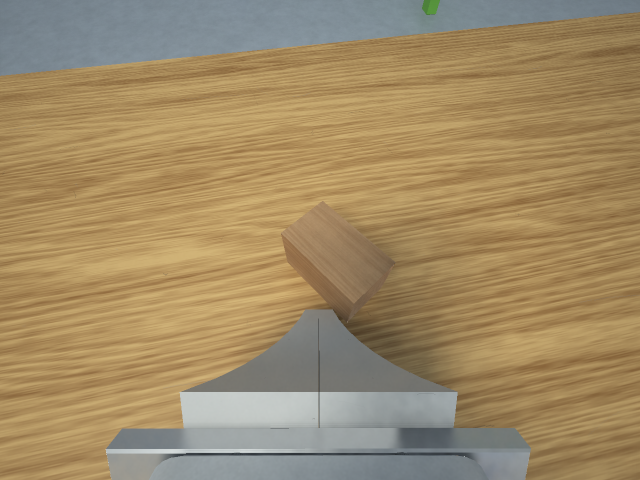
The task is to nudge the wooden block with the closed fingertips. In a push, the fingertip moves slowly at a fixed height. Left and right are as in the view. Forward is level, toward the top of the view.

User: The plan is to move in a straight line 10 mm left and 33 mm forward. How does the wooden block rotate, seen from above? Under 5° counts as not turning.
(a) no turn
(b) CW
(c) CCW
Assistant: b

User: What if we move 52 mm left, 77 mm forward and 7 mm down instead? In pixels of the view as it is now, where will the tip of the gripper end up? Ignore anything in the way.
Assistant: (238, 200)

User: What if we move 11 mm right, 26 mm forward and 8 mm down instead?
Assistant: (338, 275)

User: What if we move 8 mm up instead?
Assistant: (318, 315)

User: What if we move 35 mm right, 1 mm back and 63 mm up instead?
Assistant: (437, 272)

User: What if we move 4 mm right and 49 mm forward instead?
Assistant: (326, 233)
